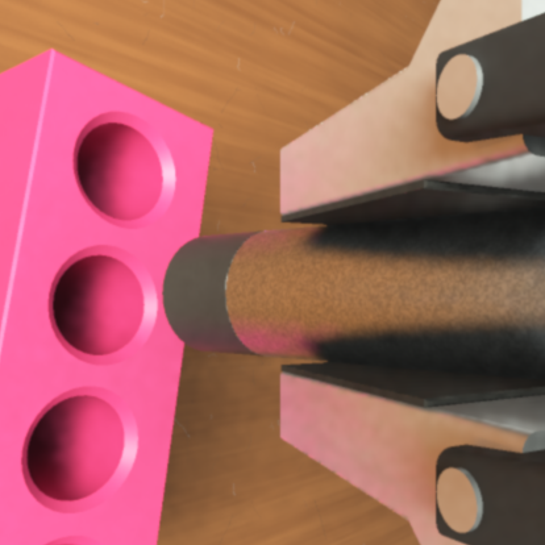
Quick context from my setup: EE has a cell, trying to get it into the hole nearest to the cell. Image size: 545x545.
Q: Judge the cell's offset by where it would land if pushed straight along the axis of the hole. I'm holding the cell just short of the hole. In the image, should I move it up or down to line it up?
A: down
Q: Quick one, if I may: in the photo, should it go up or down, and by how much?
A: Down, 1.7 mm
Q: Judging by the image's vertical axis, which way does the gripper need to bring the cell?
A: Down
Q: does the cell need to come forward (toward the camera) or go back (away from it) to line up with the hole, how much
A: back, 2.5 mm
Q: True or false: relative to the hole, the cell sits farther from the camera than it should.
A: False
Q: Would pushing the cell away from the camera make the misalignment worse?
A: No
